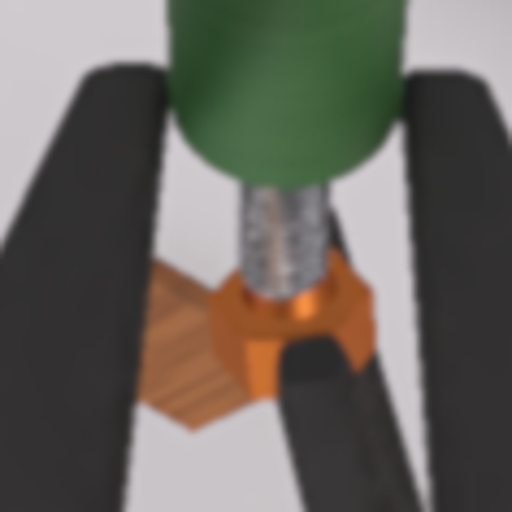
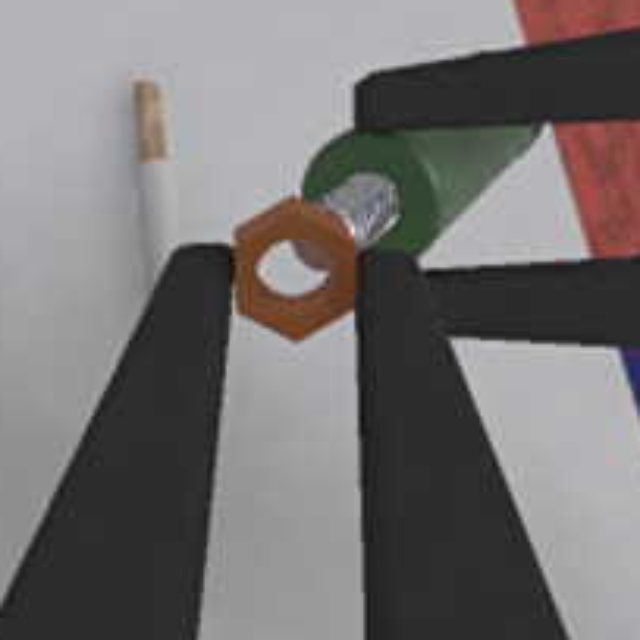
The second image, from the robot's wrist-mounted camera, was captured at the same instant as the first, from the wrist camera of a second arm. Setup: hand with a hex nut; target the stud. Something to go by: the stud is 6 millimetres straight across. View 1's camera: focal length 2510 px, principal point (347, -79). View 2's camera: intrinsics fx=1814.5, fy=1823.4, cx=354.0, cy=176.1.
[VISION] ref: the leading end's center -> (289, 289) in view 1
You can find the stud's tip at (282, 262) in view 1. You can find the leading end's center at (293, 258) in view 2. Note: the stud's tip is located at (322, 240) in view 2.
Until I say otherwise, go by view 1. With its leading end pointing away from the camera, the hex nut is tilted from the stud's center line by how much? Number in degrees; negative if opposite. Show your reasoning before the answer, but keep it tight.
Leading end at (289, 289)
10 mm back along its center line: (301, 408)
If it were straight, that would be at (287, 372)
The difference has a component of 40.1 px towards the camera
At about 12.74 px/mm, that's 40.1 / 12.74 = 3.1 mm
Its tail end leans asin(3.1 / 10) = 18° that way, so its leading end points away from the camera
So: 18
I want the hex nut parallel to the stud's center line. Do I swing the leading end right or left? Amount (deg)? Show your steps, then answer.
Leading end at (289, 289)
10 mm back along its center line: (301, 408)
If it were straight, that would be at (287, 372)
The difference has a component of 14.1 px right
At about 14.62 px/mm, that's 14.1 / 14.62 = 1.0 mm
Its tail end leans asin(1.0 / 10) = 6° that way, so its leading end points left
So: Right, 6°
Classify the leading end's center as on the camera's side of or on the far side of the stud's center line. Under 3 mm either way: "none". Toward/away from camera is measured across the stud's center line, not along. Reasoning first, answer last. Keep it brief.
View 1: leading end at (289, 289), stud at (282, 262)
View 2: leading end at (293, 258), stud at (322, 240)
Let g be the gap along the axis, d the offset away from view 1's camera, and s the offset to the right in view 1
s ≈ 0.5 mm
In view 1 it looks 1.7 mm out along the axis: 0.57 g - 0.82 d = 1.7
In view 2 it looks 2.8 mm out along the axis: 0.34 g + 0.73 d + 0.59 s = 2.8
Solving: g = 4.7 mm, d = 1.2 mm
So: none
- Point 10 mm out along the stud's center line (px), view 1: (280, 348)
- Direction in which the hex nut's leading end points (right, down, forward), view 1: [-0.07, -0.87, -0.49]
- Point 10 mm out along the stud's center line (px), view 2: (289, 266)
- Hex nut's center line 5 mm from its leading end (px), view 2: (295, 277)
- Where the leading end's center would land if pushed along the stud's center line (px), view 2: (308, 245)
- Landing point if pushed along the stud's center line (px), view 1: (290, 247)
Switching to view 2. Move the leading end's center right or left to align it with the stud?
Right
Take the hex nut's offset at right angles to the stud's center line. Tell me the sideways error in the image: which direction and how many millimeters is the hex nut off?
Left, 1.2 mm
